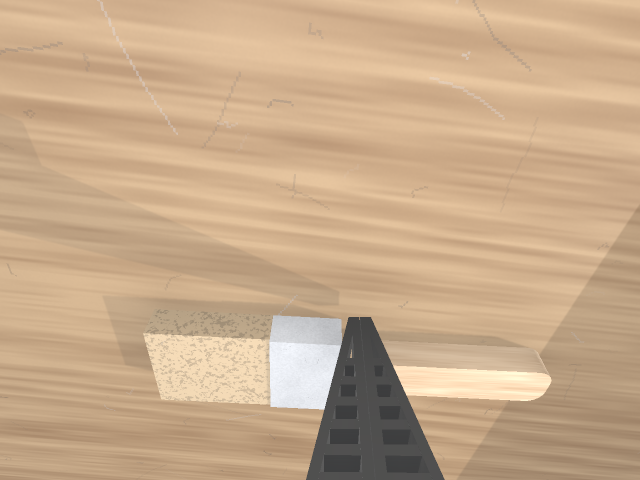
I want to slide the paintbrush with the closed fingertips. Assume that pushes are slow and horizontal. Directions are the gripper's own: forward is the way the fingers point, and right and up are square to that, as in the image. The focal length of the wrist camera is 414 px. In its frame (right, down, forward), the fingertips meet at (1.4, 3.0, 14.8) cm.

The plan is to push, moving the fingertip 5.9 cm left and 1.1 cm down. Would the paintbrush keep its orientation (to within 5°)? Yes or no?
No
